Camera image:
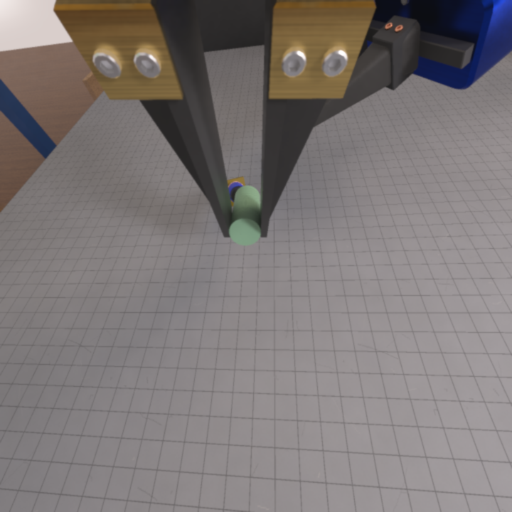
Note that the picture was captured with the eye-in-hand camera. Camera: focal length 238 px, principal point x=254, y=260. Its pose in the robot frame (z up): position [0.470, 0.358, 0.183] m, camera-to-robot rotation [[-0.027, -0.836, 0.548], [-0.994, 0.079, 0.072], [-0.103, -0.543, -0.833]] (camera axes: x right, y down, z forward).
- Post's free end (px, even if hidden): x=240, y=197
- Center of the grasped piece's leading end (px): x=247, y=197
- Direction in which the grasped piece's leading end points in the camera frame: [0.01, -0.62, 0.78]

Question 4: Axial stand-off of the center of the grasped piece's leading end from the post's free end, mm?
Can't tell exactly when looking along the axis: probably 0 to 22 mm. A look from the side would settle it.
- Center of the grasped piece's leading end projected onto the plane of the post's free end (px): x=245, y=195

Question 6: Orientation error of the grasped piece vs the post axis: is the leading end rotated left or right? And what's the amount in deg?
8° right

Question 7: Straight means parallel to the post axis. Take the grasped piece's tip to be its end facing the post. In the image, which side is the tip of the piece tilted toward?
Right

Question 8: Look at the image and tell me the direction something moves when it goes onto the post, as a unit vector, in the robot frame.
[0.82, 0.17, -0.55]

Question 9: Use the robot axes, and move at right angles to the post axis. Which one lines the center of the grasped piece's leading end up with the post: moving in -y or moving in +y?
+y

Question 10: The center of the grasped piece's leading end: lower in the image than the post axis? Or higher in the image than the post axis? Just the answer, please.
Higher

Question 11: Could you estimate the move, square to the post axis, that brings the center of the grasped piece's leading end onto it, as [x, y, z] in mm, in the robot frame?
[-1.2, 4.5, -0.5]

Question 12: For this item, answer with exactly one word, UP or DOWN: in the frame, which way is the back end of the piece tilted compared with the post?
DOWN

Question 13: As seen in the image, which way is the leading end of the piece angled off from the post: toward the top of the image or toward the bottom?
top
